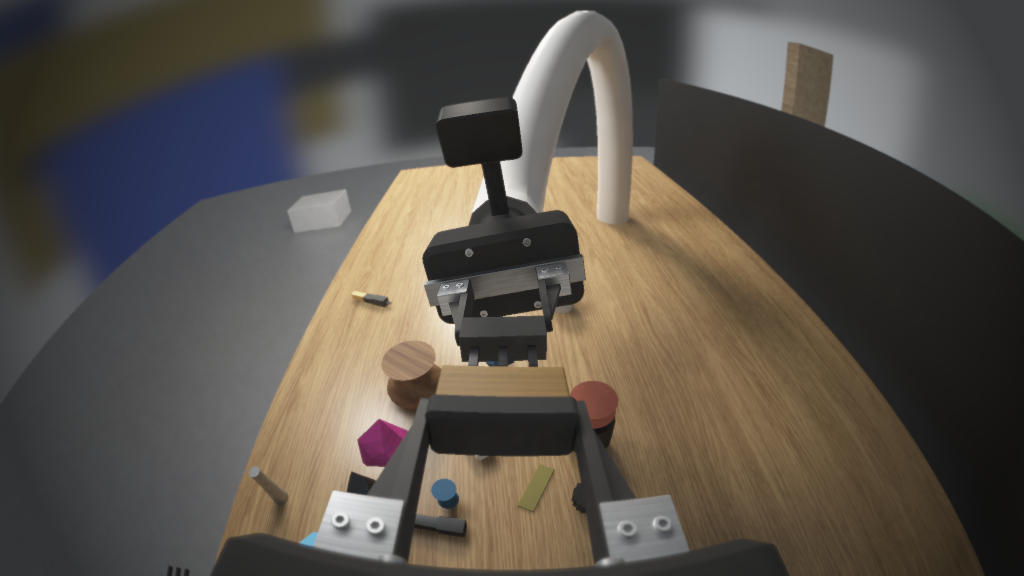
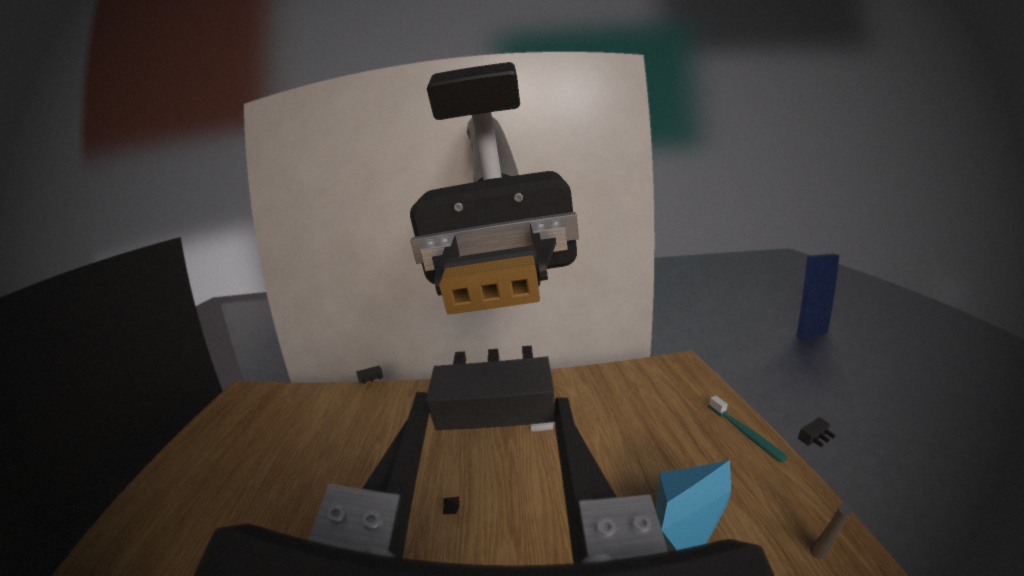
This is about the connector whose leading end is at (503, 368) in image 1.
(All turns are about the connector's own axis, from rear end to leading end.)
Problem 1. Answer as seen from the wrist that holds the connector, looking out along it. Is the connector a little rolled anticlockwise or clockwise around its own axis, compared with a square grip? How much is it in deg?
Anticlockwise, 9°

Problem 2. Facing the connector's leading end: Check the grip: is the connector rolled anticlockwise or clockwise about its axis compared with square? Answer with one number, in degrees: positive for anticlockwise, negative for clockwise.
-9
